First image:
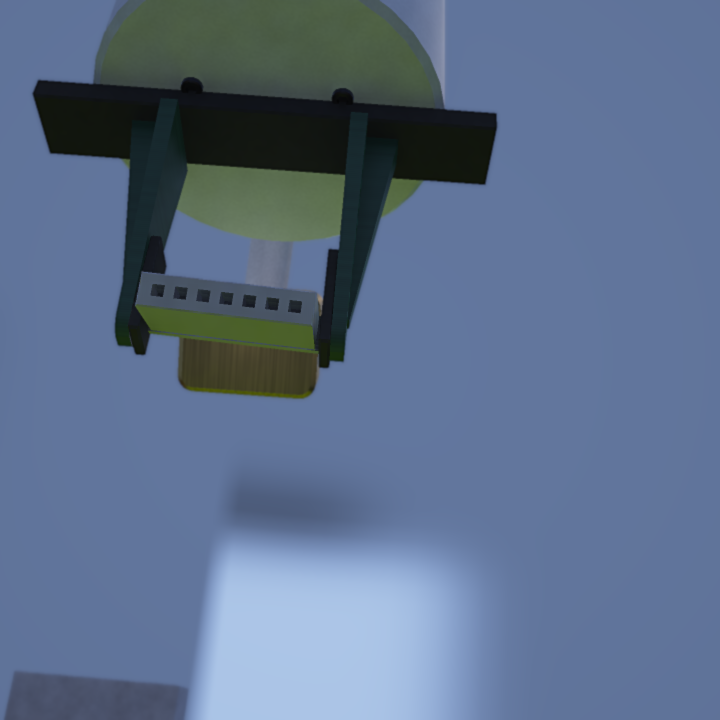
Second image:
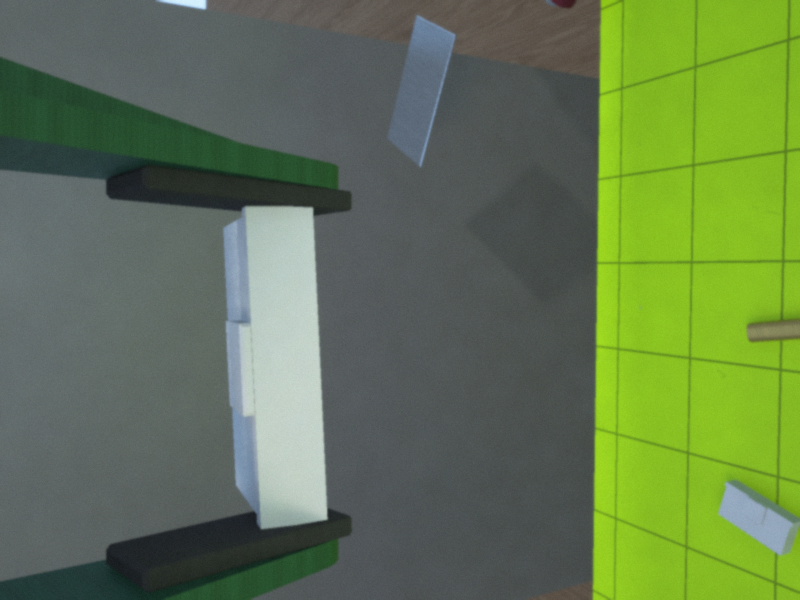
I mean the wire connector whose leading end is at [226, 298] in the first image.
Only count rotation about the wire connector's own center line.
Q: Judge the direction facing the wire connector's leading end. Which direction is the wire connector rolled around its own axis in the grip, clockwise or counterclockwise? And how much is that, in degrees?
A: 2.8 deg clockwise
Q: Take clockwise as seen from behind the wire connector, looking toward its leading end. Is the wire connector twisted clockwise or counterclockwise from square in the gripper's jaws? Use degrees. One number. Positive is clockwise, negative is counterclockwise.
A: -2.8
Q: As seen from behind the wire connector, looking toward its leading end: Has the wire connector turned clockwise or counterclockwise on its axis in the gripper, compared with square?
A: Counterclockwise
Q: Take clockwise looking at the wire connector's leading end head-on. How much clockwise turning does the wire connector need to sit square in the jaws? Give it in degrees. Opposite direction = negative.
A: -2.8
